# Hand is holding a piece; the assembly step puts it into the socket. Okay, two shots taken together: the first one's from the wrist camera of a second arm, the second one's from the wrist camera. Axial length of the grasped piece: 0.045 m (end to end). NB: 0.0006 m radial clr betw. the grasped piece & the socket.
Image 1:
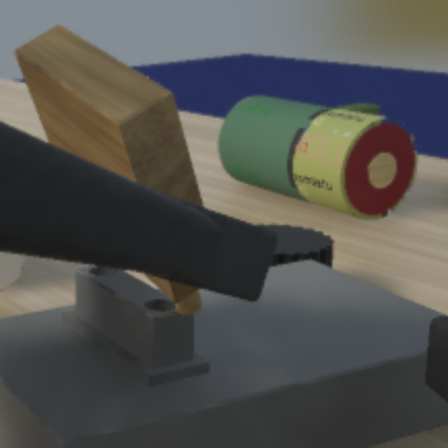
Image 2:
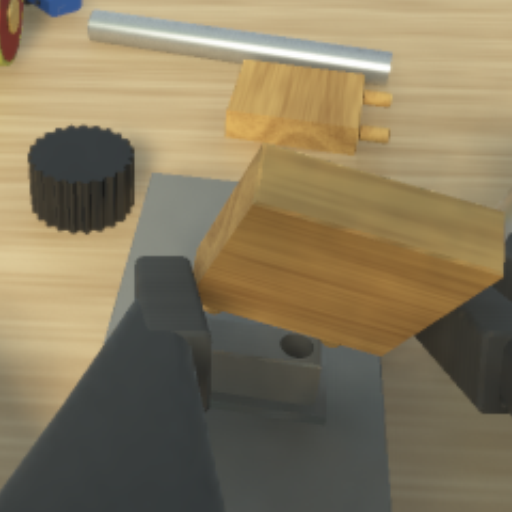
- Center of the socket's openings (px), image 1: [130, 287]
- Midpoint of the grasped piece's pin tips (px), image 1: [155, 276]
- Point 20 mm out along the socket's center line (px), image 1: [130, 180]
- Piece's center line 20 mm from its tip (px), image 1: [127, 192]
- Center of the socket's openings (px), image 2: [235, 337]
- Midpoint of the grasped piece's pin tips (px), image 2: [270, 319]
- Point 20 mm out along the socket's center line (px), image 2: [244, 245]
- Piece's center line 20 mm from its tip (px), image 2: [312, 277]
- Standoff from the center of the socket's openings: 3.4 mm
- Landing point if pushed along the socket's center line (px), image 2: [268, 333]
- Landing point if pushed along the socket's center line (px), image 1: [155, 295]
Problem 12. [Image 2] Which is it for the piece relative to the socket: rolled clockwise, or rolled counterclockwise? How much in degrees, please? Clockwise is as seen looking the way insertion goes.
0°
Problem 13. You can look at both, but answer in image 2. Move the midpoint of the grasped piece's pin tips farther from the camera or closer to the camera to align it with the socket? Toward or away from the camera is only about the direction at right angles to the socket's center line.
Closer
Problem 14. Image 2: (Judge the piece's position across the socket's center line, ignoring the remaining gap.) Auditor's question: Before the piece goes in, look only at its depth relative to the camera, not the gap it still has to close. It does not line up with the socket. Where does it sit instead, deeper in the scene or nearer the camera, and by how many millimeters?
Deeper in the scene, 1.9 mm
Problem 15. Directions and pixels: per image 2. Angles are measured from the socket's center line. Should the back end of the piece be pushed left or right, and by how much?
Left, 14°
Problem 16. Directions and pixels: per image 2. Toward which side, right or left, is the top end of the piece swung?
right
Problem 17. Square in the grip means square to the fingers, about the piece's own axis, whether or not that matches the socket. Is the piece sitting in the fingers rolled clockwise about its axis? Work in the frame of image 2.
Yes
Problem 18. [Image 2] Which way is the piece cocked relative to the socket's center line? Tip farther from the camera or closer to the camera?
Farther
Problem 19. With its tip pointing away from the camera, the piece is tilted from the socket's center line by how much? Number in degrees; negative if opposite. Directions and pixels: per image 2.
26
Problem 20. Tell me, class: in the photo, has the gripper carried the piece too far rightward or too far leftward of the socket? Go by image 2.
It has carried it too far rightward.
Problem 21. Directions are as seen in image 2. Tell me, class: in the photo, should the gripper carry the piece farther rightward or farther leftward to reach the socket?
It should carry it farther leftward.
